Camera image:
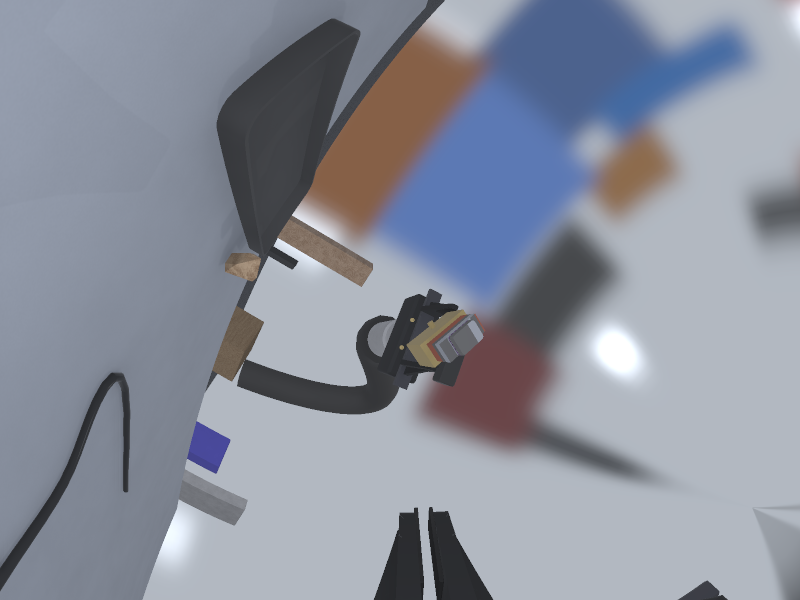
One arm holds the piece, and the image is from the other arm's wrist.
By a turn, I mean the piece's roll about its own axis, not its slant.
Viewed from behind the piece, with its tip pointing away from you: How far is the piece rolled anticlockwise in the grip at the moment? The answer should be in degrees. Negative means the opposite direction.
31
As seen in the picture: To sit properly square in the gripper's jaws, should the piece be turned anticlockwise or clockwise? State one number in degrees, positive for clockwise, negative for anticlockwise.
-31
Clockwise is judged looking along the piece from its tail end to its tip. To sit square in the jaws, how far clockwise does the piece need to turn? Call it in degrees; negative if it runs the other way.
31
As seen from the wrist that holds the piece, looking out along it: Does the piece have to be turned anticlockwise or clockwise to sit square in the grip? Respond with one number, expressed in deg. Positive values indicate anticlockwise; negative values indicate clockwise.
-31
